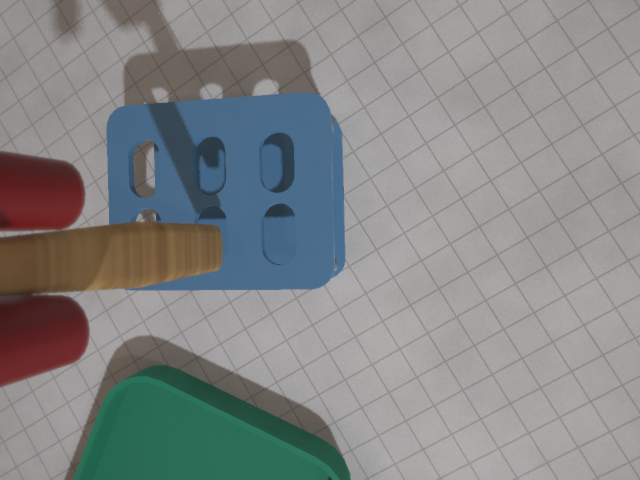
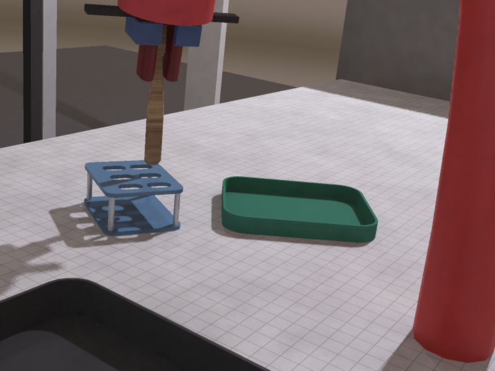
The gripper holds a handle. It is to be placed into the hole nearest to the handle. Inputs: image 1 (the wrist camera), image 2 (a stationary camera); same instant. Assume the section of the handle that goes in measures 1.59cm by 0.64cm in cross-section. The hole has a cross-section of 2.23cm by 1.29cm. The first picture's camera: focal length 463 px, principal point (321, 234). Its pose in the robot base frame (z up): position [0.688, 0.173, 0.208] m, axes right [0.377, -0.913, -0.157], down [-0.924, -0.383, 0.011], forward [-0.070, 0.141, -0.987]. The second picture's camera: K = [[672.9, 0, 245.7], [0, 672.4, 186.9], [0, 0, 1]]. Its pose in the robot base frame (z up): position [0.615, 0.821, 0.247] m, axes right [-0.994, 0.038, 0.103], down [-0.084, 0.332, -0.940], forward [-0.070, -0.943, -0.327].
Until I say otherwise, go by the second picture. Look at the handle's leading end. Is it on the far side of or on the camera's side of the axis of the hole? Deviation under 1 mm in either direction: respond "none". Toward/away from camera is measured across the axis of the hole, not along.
far side
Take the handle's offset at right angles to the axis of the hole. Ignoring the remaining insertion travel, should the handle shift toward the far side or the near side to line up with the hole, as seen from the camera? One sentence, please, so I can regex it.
It should shift toward the near side.
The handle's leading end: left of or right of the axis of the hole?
right
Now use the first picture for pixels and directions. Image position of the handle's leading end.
(217, 247)
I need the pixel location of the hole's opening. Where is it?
(210, 235)
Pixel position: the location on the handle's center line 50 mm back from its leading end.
(138, 254)
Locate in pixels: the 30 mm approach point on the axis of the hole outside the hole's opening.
(172, 237)
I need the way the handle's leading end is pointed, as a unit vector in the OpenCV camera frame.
[0.16, -0.01, 0.99]
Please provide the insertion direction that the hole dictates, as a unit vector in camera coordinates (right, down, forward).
[0.16, -0.01, 0.99]
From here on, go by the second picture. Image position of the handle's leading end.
(152, 164)
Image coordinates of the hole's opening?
(149, 175)
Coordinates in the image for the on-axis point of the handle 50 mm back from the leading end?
(155, 111)
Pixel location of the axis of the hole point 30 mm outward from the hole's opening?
(151, 144)
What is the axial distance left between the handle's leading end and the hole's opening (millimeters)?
8.7 mm
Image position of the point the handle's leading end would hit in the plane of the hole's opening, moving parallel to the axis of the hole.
(151, 173)
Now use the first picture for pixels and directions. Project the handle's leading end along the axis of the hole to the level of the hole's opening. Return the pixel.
(226, 246)
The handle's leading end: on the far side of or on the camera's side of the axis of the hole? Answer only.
camera's side
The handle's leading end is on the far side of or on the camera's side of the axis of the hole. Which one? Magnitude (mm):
camera's side, 5.6 mm
